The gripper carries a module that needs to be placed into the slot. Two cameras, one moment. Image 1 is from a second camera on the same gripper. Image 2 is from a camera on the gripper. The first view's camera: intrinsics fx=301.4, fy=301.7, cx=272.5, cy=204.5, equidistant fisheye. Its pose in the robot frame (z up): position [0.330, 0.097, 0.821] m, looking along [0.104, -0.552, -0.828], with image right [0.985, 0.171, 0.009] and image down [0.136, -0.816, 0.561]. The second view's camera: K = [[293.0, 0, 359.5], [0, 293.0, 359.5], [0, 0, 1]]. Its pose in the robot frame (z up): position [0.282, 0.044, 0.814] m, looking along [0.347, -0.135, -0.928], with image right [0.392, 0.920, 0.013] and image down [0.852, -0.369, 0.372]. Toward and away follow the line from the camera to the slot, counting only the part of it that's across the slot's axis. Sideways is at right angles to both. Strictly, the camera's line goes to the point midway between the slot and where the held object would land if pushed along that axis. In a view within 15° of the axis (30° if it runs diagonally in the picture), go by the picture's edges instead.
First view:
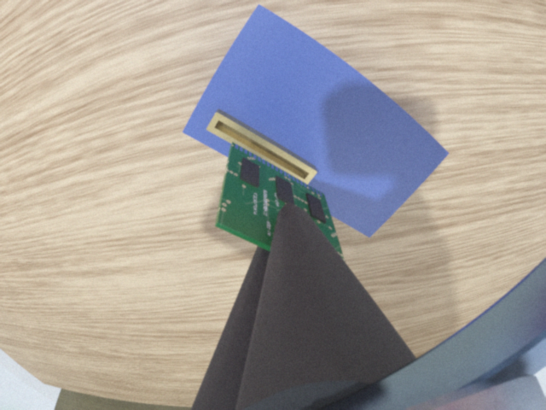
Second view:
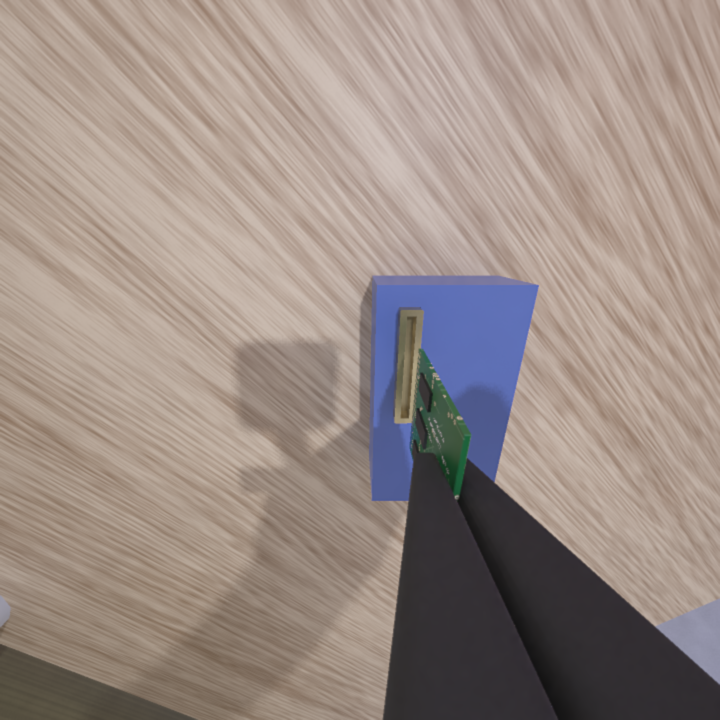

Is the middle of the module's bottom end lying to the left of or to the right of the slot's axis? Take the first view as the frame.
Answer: Right

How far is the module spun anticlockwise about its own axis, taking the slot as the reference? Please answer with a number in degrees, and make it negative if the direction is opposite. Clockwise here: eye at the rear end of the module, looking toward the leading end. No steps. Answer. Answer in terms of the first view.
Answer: -0.2

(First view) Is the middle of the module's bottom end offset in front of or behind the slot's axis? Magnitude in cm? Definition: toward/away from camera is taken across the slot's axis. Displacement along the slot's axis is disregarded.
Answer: 0.3 cm behind
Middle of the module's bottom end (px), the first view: (280, 170)
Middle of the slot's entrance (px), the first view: (263, 150)
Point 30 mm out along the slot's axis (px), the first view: (261, 186)
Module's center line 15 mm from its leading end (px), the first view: (282, 190)
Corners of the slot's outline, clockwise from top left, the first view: (218, 120), (309, 173), (304, 179), (214, 127)
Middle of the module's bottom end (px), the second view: (415, 401)
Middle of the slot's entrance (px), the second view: (408, 371)
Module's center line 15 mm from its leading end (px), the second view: (423, 424)
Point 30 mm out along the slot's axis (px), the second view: (423, 408)
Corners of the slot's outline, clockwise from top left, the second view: (407, 316), (416, 316), (409, 418), (400, 418)
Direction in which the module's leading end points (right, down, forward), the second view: [-0.01, -0.41, 0.91]
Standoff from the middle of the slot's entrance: 1.3 cm
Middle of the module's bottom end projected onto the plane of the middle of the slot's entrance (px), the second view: (409, 386)
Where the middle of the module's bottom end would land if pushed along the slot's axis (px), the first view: (279, 156)

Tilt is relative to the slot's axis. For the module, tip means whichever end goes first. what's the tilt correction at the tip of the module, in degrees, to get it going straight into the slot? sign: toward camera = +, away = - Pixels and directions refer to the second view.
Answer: -1.9°

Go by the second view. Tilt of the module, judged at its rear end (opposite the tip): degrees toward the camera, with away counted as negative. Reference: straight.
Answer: -1.9°
